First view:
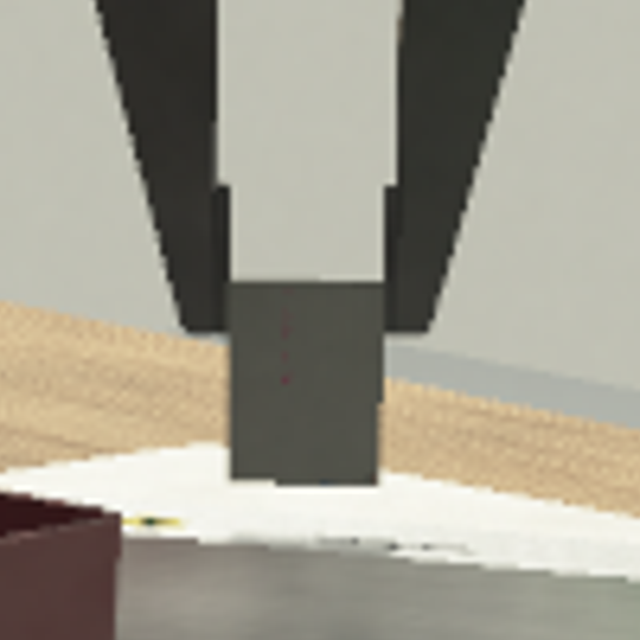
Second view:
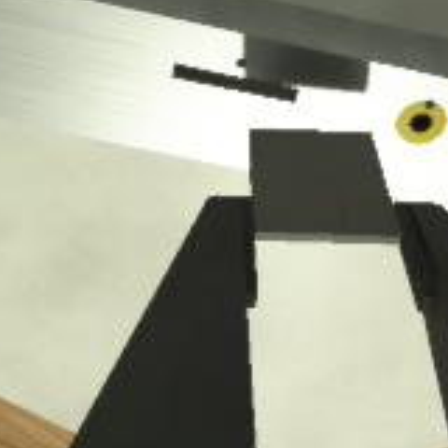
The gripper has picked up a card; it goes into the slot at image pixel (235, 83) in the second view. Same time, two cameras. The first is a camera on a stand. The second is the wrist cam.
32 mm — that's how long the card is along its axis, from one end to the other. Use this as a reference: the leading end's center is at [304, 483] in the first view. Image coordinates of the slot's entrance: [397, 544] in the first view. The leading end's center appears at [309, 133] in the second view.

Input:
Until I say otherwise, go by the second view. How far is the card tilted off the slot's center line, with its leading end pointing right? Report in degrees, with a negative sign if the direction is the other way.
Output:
-3
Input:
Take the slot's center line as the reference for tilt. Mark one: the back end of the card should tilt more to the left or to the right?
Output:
left
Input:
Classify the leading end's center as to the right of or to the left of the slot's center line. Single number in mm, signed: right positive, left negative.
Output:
+14.3
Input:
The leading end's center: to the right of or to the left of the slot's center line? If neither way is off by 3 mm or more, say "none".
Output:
right
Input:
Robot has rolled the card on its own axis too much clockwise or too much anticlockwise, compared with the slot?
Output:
anticlockwise
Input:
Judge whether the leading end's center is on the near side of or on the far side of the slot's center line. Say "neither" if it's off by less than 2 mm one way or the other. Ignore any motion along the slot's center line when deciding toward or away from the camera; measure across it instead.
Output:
far side
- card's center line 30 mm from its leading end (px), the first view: [306, 293]
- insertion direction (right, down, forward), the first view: [-0.06, 0.99, 0.10]
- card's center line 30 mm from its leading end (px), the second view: [326, 230]
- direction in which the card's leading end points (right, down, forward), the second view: [-0.01, -0.65, 0.76]
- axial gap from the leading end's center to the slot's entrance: 7.7 mm
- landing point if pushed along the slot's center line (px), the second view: [307, 112]
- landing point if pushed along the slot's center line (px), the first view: [301, 532]
